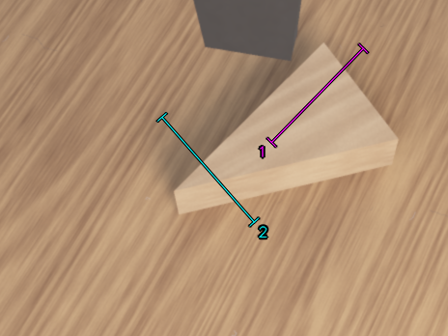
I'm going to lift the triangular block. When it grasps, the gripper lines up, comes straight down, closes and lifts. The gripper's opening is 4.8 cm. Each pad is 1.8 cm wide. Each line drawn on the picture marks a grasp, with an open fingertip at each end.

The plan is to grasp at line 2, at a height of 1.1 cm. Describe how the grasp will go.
It's held firmly, and lifts cleanly.
